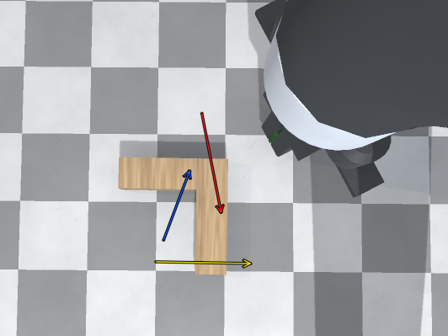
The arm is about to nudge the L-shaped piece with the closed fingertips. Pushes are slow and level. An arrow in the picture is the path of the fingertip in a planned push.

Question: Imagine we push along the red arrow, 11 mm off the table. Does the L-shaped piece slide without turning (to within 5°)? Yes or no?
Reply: No
